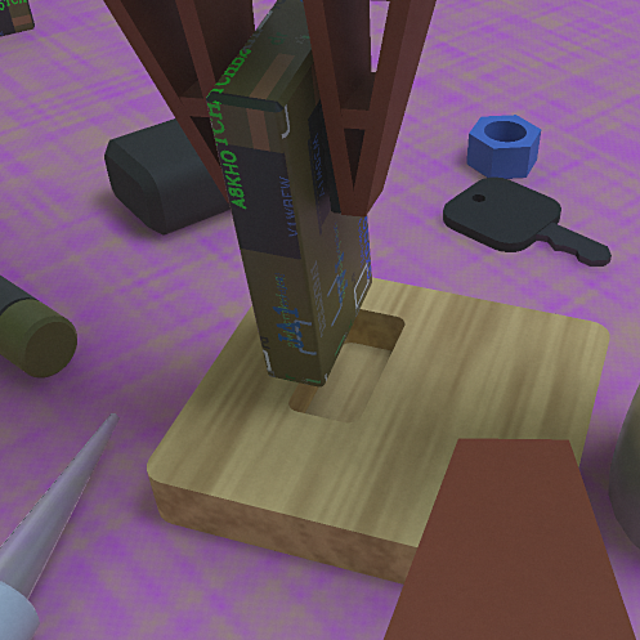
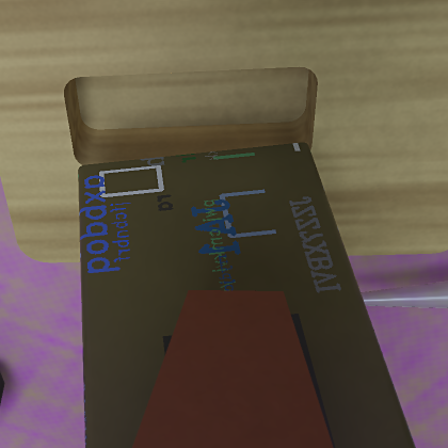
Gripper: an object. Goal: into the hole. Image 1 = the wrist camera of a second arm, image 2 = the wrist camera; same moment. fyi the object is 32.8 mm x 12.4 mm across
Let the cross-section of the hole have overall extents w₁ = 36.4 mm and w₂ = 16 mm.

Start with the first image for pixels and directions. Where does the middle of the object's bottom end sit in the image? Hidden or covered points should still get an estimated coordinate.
(322, 328)
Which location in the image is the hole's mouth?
(349, 361)
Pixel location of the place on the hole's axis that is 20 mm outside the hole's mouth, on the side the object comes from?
(346, 286)
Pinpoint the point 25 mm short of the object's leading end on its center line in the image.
(309, 235)
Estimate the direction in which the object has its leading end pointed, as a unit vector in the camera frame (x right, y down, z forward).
[0.03, 0.56, 0.82]
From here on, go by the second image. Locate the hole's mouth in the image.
(190, 120)
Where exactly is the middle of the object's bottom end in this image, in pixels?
(193, 184)
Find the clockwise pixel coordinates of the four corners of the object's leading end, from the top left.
(84, 166), (301, 143), (296, 201), (92, 222)
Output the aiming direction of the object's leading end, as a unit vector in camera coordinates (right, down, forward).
[-0.07, -0.74, 0.67]
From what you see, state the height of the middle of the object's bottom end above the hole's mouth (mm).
8
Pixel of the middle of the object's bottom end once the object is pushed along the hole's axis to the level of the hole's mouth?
(193, 152)
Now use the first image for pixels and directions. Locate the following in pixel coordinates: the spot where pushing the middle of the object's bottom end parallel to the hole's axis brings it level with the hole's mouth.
(324, 357)
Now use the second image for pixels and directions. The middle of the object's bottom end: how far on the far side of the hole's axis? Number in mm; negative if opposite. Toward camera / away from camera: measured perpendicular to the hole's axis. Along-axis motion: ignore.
6
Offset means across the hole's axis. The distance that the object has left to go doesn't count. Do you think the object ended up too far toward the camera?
No
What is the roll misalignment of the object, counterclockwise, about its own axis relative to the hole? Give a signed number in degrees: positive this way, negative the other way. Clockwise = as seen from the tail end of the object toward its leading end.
0
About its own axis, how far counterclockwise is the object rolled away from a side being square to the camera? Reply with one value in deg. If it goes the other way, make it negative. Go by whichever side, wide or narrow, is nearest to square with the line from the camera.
-7
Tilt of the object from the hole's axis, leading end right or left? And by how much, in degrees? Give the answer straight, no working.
7° left
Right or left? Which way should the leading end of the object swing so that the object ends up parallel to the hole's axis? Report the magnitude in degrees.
7° right
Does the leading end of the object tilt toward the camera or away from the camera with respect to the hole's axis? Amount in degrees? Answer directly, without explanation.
1° toward
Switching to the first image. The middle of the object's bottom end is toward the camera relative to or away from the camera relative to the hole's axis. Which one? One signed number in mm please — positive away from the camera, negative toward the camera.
2
